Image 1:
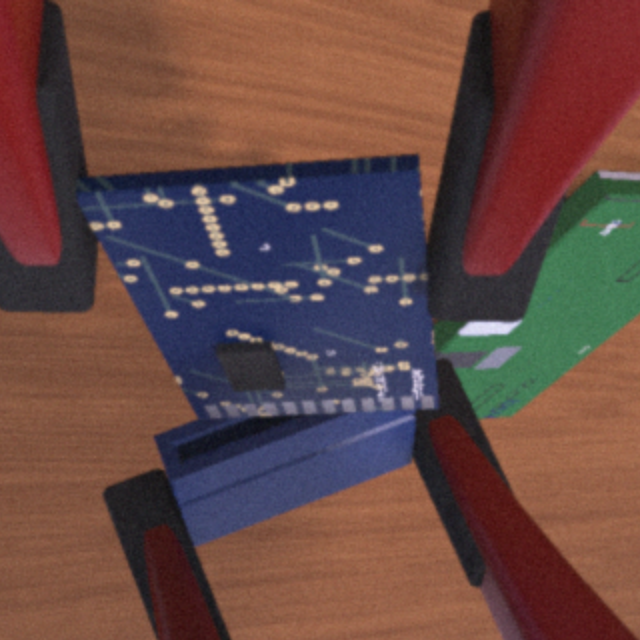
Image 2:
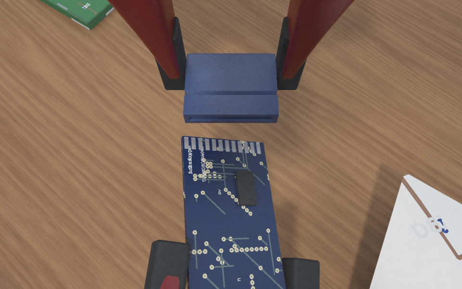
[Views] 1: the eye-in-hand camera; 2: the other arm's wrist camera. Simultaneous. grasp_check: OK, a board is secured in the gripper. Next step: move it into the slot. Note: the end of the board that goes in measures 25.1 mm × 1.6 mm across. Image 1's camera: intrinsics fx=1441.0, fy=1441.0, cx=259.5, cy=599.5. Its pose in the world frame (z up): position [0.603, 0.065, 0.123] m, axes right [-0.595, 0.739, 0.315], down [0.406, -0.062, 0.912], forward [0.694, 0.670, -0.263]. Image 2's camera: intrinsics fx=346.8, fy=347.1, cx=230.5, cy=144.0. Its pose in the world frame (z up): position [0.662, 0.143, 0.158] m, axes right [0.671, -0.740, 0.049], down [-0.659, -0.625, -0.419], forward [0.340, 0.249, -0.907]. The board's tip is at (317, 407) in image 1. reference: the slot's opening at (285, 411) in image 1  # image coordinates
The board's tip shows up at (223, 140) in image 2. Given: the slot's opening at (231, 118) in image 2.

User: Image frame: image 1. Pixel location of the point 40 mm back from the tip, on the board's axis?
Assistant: (260, 225)
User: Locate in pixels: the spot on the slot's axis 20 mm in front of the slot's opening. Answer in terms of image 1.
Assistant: (275, 326)
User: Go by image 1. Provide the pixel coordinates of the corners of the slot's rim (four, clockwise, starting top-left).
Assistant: (175, 444), (388, 363), (395, 377), (181, 459)
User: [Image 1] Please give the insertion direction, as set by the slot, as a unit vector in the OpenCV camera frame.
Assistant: [0.07, 0.29, 0.96]
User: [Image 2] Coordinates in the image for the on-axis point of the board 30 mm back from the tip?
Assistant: (234, 246)
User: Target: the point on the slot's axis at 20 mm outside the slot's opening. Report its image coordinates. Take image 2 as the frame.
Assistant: (231, 180)
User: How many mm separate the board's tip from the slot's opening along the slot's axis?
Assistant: 9.4 mm
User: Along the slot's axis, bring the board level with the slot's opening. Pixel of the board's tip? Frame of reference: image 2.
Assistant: (224, 111)
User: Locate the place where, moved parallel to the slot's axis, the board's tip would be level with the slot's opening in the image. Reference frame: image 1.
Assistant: (319, 442)
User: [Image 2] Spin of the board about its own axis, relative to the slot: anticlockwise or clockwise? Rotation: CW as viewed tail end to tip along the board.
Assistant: clockwise
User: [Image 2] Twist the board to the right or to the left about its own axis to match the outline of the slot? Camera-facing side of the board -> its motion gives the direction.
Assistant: left
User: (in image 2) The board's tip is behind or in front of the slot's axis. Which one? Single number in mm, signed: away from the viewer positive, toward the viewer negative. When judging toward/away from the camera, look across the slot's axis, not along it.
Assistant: -4.9
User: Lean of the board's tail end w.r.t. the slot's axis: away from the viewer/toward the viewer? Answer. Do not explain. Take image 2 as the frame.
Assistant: toward
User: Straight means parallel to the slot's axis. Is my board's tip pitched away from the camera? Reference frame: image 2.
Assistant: Yes.
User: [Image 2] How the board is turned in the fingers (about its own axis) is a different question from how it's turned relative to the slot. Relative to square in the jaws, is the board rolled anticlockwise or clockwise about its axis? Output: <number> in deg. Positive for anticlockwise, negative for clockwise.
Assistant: +1
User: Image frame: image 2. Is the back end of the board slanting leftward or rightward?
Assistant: It slants rightward.
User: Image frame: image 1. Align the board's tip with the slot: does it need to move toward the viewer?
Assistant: no
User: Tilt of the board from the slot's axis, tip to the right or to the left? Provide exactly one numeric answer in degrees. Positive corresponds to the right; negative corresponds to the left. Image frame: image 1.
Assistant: +5
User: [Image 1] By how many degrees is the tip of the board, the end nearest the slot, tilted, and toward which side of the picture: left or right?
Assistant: 5° to the right
